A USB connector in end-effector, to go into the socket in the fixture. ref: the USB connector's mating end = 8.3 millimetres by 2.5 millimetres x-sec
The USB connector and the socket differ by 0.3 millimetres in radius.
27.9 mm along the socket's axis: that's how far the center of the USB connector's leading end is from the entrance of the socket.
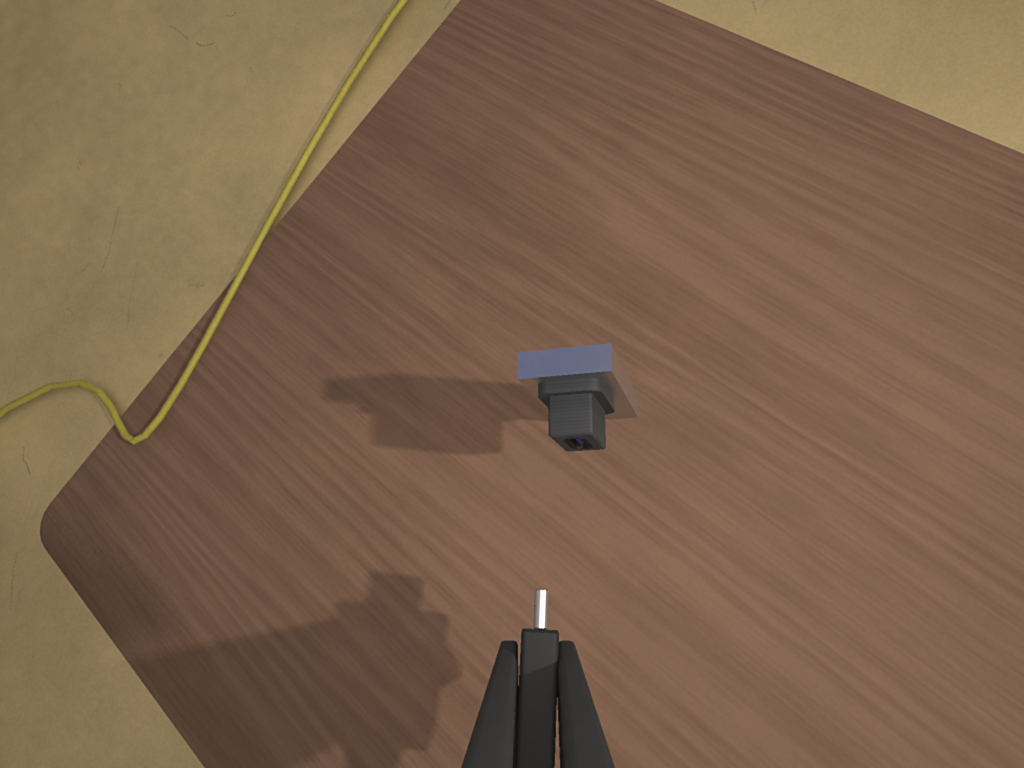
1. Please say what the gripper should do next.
Tilt the USB connector's tail end 3° right, pivoting on its tip. Twist it 15° counterclockwise, as seen from its tail end. Shift the USB connector 7 mm right and 1 mm closer to the camera. Then push it straight in.

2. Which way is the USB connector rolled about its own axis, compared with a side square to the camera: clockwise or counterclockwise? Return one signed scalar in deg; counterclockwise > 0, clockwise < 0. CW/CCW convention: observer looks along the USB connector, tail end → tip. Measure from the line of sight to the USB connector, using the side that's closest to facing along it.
0

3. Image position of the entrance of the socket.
(578, 443)

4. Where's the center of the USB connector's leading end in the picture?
(541, 590)

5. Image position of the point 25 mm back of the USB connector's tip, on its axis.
(535, 735)

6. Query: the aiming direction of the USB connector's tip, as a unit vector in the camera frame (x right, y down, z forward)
[0.05, -0.95, 0.32]

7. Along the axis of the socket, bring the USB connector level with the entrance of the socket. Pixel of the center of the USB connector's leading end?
(540, 445)
